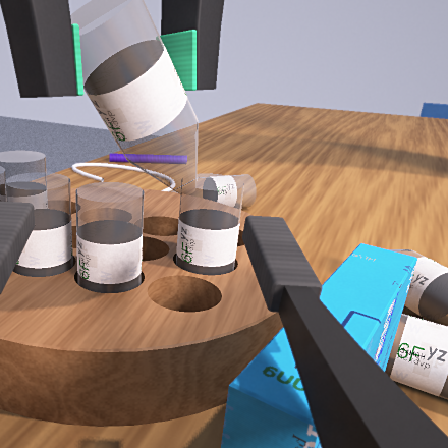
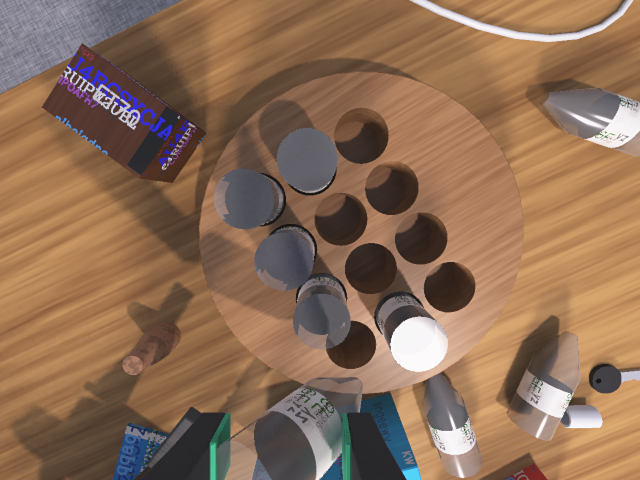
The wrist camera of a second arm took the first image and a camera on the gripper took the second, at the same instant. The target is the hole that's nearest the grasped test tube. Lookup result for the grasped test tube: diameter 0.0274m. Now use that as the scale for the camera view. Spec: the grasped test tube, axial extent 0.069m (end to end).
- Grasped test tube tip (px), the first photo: (187, 189)
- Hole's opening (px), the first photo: (184, 292)
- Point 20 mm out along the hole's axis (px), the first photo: (187, 247)
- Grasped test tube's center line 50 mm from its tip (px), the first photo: (126, 72)
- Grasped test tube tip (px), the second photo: (356, 384)
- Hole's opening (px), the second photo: (350, 345)
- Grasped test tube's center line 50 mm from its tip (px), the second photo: (287, 448)
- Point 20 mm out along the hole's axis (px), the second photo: (354, 361)
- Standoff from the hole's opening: 43.9 mm
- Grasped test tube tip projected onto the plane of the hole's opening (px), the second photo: (348, 343)
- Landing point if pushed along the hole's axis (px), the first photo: (180, 292)
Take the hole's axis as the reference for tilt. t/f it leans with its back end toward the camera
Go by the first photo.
true
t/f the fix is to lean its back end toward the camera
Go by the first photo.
false
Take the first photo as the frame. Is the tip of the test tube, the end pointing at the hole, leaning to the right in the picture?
Yes
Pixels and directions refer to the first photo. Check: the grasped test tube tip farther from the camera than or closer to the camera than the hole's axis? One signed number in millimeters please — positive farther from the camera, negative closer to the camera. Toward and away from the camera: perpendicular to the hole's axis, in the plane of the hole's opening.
-0.6
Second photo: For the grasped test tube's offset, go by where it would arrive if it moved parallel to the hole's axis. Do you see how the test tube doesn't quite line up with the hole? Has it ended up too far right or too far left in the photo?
It's ended up too far left.
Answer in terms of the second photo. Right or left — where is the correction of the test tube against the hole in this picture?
Right
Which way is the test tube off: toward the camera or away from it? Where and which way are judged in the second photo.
Toward the camera, 1.0 mm.
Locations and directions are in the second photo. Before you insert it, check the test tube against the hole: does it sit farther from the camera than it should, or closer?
Closer
